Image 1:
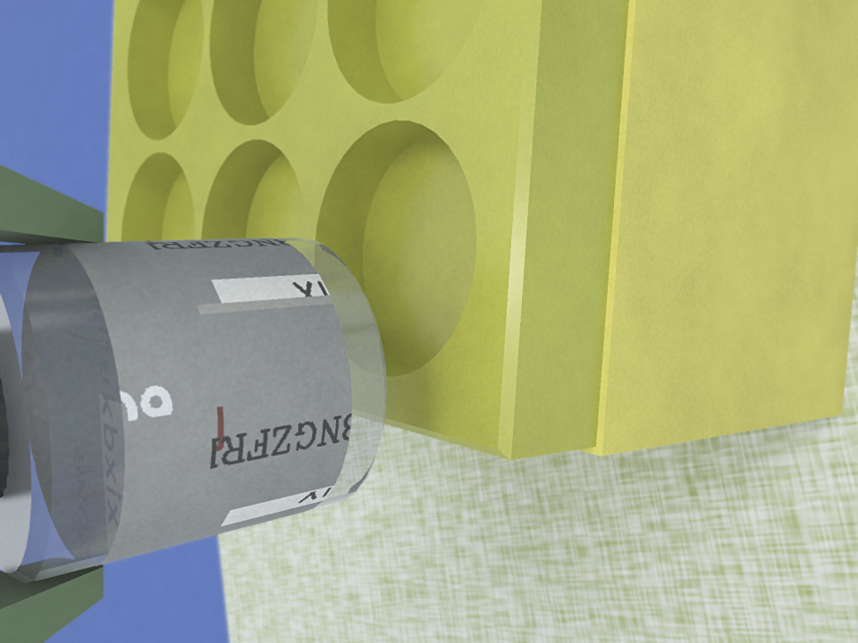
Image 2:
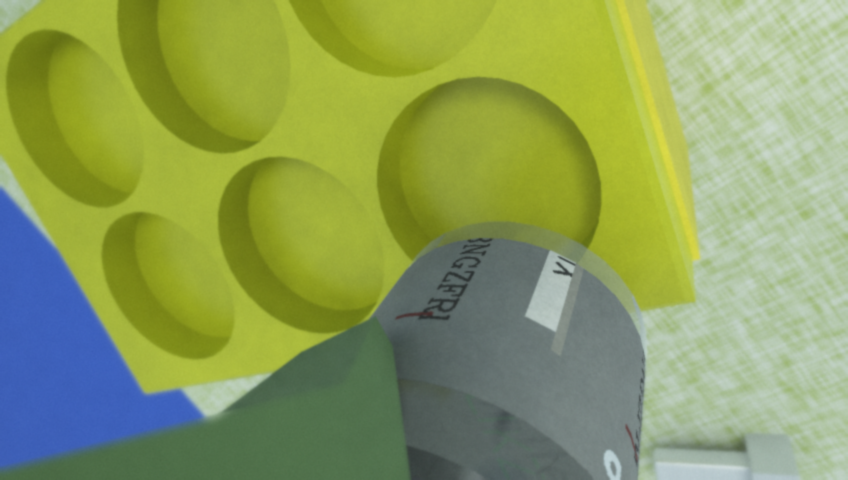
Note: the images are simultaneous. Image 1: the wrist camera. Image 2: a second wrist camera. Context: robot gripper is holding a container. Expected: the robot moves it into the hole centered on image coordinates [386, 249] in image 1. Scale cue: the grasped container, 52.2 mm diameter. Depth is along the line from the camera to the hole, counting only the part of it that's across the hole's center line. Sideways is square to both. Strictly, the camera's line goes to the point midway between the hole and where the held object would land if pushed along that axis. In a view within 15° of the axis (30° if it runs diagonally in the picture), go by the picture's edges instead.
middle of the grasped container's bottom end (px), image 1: (313, 370)
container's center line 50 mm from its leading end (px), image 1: (45, 407)
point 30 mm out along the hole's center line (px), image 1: (264, 240)
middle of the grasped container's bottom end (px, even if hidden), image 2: (516, 326)
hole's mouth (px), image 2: (481, 195)
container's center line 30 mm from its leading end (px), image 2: (475, 431)
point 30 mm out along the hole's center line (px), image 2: (437, 246)
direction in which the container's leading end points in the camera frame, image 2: [0.36, -0.47, 0.81]
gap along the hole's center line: 20.5 mm
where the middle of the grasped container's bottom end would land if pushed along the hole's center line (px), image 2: (535, 283)
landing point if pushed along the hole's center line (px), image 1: (394, 366)
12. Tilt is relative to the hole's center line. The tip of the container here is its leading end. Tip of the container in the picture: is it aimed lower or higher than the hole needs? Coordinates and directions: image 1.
higher
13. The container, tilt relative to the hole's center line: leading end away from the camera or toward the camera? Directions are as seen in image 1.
toward
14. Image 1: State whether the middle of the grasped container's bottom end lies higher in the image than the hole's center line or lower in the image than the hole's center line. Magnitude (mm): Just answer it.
lower, 25.1 mm
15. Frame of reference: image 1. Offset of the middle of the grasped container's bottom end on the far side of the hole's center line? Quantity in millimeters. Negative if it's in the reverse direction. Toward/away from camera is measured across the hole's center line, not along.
-3.2
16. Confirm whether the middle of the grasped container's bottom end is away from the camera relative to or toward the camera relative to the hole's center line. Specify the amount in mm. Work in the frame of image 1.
toward, 3.2 mm
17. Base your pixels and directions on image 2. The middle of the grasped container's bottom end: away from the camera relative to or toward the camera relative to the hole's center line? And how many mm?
away, 12.6 mm
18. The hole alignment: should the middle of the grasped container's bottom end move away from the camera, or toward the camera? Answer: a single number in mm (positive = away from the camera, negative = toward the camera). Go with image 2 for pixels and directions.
-12.6
